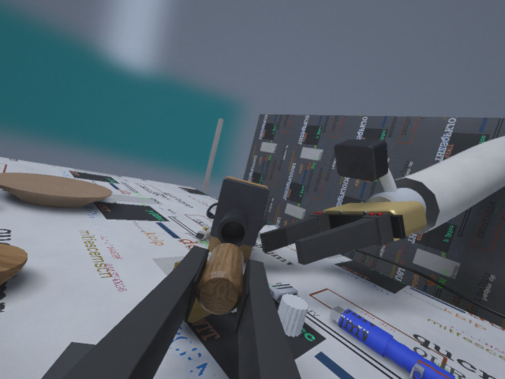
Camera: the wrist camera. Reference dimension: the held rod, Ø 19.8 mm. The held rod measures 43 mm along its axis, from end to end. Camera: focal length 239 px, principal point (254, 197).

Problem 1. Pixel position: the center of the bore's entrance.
(233, 232)
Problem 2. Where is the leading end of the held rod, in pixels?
(227, 258)
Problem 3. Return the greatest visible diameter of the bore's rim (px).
24
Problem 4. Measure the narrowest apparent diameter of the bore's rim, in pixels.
23
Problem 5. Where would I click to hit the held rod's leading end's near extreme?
(230, 245)
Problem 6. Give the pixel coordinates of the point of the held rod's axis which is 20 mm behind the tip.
(224, 272)
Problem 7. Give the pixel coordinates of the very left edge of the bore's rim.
(221, 230)
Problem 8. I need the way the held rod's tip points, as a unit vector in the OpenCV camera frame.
[-0.03, -0.11, 0.99]
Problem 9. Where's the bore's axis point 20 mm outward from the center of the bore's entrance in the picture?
(231, 239)
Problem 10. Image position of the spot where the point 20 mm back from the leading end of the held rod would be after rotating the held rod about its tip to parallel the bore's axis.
(224, 272)
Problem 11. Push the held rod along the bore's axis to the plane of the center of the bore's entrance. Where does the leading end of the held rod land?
(233, 232)
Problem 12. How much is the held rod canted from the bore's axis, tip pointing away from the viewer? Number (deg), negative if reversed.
0
